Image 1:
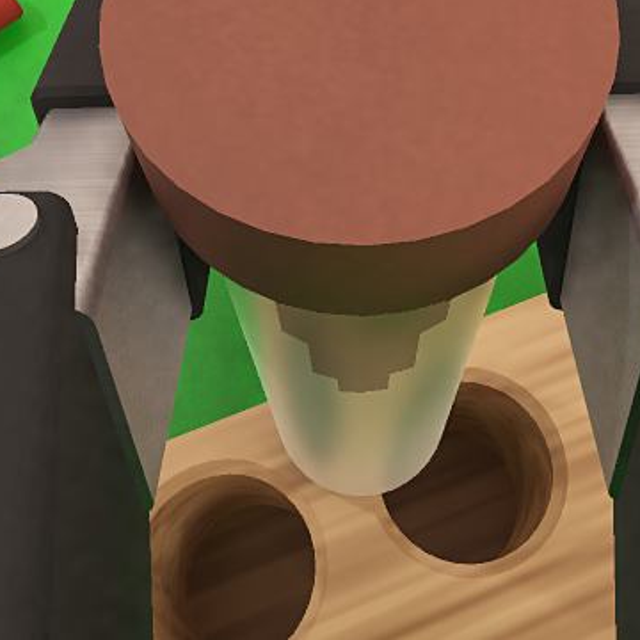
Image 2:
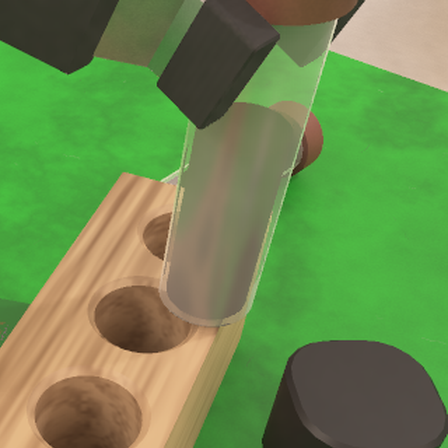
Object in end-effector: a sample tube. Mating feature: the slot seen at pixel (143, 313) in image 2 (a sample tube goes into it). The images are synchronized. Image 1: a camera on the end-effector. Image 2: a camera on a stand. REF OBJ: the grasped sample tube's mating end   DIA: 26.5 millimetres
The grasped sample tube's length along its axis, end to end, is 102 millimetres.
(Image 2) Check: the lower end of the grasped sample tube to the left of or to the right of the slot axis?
Right
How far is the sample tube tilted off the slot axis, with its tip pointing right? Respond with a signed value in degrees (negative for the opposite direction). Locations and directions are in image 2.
-1
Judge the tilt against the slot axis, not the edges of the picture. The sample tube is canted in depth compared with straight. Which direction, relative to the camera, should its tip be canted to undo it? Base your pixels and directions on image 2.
Toward the camera
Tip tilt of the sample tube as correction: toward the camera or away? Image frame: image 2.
As correction, the tip should be tilted 2° toward the camera.
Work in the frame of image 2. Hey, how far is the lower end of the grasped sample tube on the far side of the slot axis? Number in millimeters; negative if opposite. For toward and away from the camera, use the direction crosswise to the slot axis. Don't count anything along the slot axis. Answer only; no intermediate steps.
+9.0
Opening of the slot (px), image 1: (466, 467)
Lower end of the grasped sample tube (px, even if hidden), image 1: (361, 409)
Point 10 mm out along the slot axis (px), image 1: (471, 457)
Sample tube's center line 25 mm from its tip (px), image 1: (361, 364)
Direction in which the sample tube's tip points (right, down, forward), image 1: [-0.01, 0.48, 0.88]
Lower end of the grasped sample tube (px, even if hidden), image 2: (205, 295)
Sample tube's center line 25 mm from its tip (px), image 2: (220, 228)
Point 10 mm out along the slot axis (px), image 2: (146, 287)
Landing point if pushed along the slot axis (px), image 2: (203, 301)
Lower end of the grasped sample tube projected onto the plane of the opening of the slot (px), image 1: (361, 412)
